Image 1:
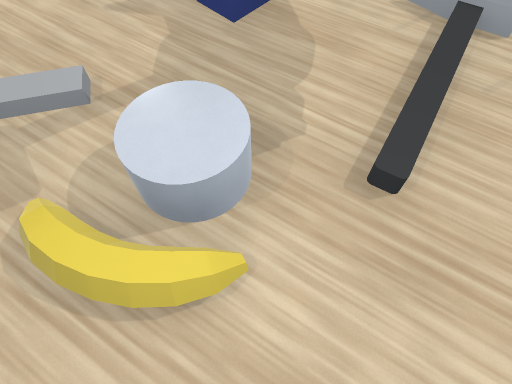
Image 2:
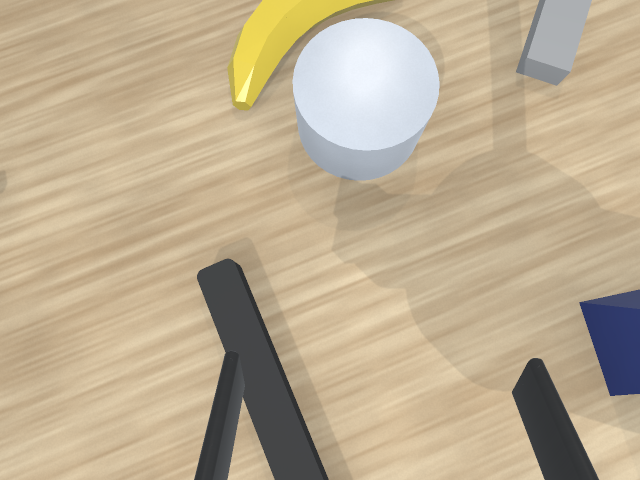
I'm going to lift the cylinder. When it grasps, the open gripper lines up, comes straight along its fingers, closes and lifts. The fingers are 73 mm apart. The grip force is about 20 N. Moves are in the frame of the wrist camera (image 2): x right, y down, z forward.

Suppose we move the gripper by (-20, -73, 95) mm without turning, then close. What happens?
A finger hits the cylinder on the way in.

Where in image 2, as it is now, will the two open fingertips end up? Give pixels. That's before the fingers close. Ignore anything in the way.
(238, 162) and (385, 165)

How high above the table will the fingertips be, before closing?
11 mm

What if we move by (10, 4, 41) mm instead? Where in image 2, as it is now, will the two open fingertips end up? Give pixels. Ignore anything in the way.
(292, 346) and (492, 350)
